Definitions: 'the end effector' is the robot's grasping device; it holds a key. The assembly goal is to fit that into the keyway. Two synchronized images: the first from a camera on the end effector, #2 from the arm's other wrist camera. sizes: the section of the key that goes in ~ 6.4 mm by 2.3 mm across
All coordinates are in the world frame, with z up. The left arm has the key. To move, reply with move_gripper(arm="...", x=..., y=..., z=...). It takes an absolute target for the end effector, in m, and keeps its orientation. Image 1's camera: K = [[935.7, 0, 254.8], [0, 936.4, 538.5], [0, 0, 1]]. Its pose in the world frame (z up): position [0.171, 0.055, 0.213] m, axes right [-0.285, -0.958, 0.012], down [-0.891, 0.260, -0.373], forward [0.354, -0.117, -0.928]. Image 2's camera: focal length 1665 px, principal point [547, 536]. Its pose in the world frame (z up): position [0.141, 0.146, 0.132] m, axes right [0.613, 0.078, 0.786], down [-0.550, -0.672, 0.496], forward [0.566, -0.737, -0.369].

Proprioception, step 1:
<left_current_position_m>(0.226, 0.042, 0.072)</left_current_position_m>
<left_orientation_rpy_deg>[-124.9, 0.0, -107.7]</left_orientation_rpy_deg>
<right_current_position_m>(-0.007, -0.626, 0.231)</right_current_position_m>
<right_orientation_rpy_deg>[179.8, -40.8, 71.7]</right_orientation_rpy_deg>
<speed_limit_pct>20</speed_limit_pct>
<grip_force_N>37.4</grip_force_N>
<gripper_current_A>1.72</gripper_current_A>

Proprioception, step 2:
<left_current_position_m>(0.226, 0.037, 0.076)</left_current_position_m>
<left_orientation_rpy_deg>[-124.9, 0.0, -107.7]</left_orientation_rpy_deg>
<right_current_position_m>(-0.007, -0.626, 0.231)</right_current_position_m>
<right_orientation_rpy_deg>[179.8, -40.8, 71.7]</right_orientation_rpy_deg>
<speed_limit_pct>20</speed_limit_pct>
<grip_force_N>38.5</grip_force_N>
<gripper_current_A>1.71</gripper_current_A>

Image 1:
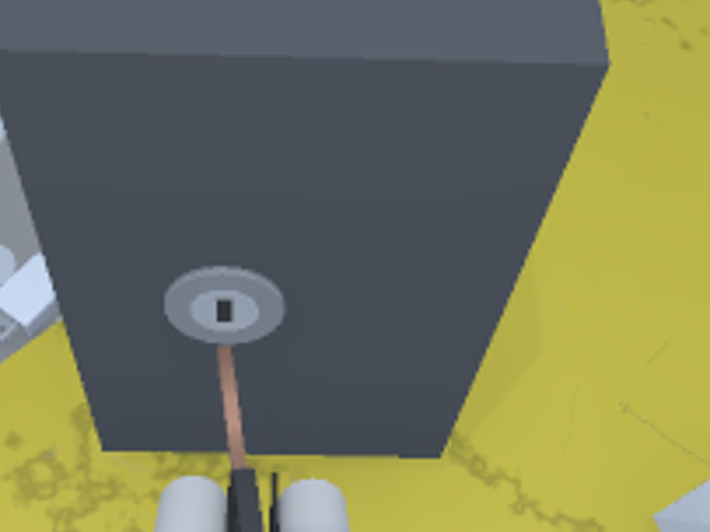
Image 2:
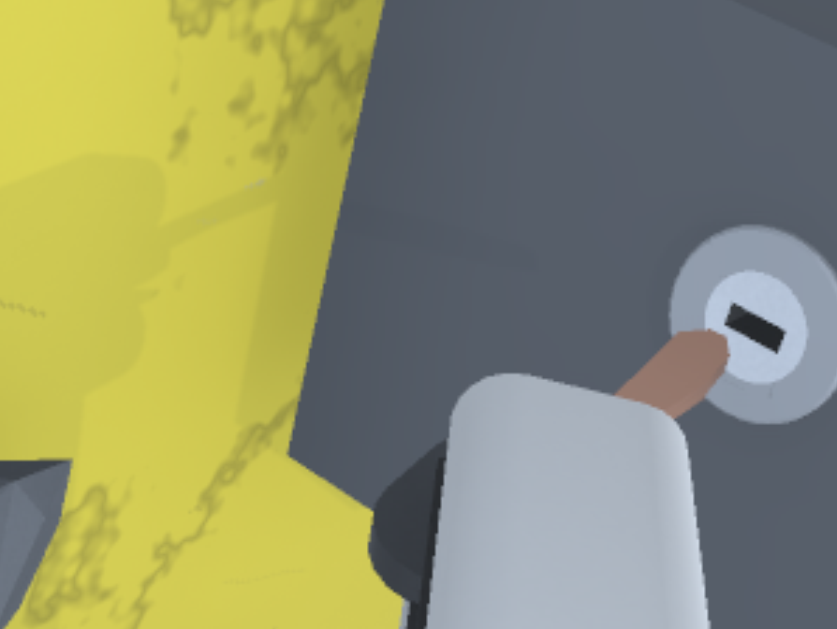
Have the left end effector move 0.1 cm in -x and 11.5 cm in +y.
move_gripper(arm="left", x=0.225, y=0.152, z=0.076)
